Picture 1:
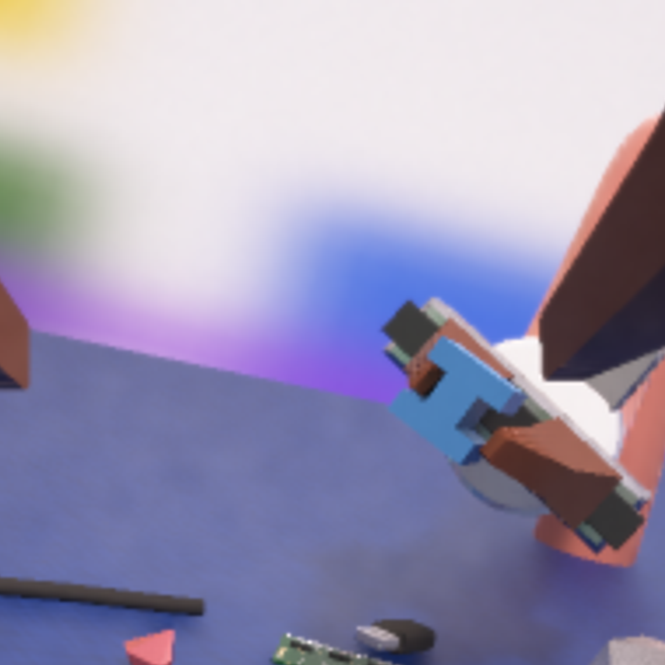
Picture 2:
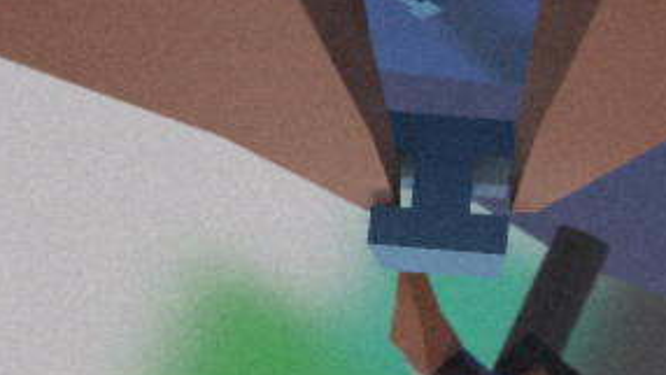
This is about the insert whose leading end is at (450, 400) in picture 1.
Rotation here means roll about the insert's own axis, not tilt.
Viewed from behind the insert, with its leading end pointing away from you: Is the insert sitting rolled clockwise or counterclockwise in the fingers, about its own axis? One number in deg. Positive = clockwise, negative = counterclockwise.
+6
